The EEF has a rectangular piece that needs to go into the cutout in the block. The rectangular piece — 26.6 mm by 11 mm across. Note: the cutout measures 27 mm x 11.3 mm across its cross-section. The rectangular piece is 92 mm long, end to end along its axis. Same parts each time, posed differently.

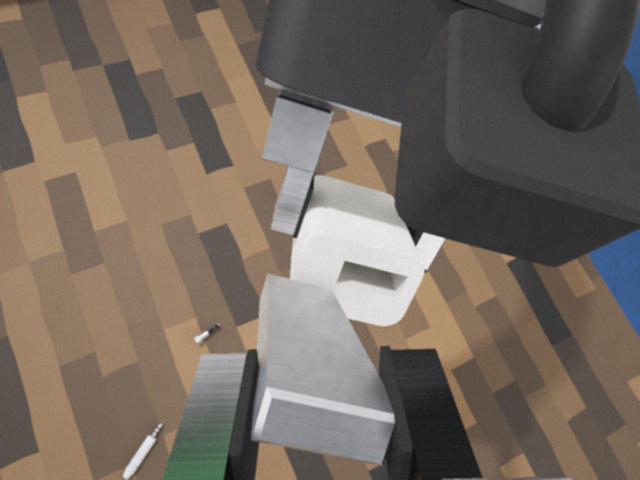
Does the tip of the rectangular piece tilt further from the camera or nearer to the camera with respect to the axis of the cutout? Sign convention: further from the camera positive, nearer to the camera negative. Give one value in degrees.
19.3

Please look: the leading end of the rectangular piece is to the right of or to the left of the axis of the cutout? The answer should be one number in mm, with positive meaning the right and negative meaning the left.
-31
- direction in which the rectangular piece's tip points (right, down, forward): [-0.12, -0.16, 0.98]
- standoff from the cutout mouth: 3 mm

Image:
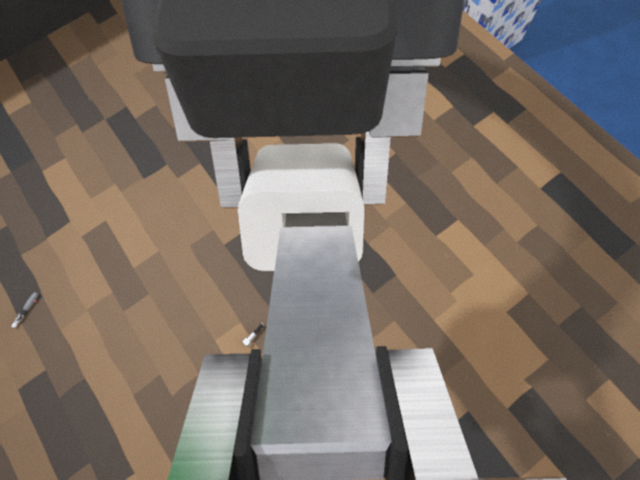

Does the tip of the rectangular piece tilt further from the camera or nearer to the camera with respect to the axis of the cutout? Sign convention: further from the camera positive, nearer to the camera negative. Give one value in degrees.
0.0

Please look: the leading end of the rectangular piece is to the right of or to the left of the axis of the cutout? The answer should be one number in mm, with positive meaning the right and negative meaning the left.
0
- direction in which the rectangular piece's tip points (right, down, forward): [-0.02, -0.48, 0.88]
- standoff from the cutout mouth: 11 mm

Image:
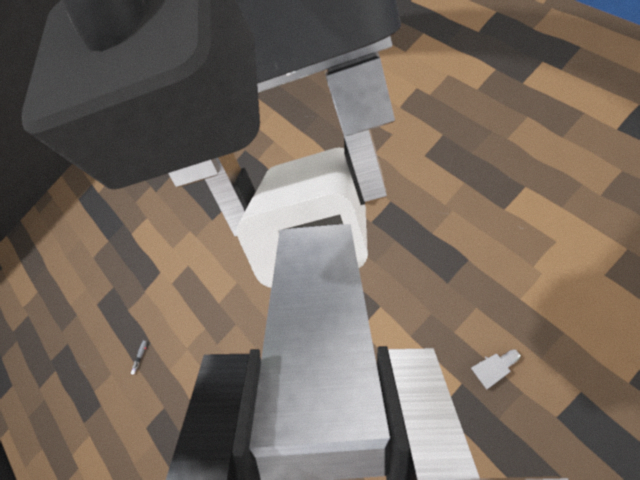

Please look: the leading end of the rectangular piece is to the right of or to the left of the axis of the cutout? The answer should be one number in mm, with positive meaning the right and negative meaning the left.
2
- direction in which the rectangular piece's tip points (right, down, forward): [-0.02, -0.48, 0.88]
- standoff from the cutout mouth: 11 mm
